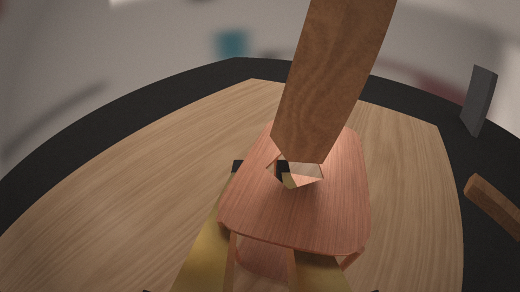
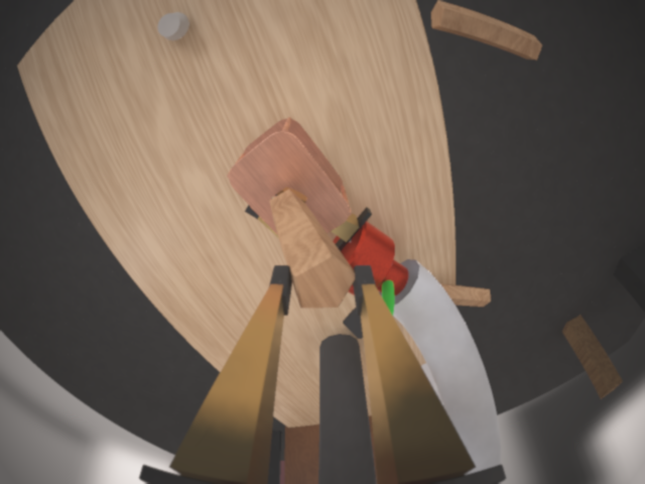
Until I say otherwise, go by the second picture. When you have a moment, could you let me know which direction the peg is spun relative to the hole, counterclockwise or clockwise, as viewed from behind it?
Clockwise

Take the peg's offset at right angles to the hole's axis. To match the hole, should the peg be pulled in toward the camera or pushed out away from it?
Pushed out

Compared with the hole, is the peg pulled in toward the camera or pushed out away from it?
Pulled in

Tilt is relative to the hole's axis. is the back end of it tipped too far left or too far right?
right

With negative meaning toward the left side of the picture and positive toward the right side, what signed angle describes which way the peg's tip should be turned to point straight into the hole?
+10.4°

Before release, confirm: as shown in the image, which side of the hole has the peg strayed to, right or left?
Left

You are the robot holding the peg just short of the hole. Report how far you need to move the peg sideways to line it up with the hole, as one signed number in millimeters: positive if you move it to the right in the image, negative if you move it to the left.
+2 mm

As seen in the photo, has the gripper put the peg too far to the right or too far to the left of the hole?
It has put it too far to the left.

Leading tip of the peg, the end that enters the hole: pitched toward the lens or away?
Away

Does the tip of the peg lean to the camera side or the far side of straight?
It leans to the far side, by 12.3°.
